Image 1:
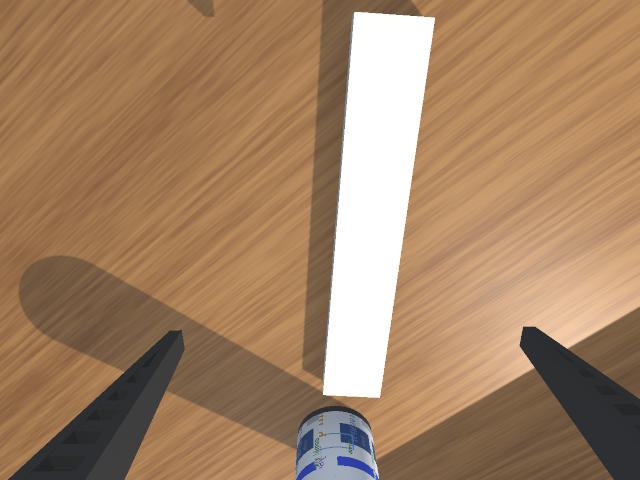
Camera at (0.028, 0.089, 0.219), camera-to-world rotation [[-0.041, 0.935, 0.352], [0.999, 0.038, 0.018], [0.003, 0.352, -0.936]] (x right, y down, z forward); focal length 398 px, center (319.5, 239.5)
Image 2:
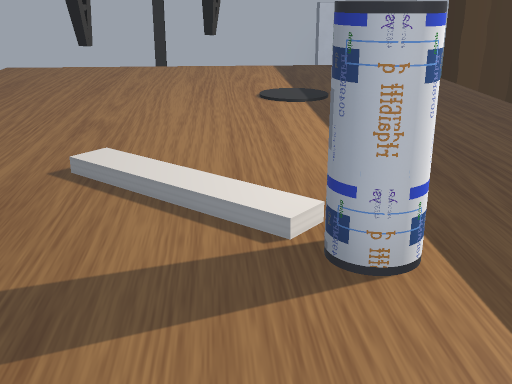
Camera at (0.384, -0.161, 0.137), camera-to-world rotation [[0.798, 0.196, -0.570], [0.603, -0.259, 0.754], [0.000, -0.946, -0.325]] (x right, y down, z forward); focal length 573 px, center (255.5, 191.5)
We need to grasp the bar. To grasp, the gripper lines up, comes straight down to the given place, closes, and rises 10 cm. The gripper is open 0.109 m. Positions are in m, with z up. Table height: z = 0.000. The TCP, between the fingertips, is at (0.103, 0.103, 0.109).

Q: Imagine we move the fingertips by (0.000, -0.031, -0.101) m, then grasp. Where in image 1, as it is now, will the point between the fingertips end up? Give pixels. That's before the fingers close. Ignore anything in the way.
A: (282, 230)

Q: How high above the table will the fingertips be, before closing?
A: 0.009 m

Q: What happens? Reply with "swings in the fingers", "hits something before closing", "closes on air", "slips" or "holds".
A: hits something before closing

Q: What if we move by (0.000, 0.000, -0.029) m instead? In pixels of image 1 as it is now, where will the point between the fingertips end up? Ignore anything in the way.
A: (346, 294)

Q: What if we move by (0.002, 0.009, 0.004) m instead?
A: (381, 351)

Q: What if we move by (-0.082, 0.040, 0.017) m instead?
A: (573, 61)

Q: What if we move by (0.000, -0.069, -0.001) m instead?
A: (137, 329)
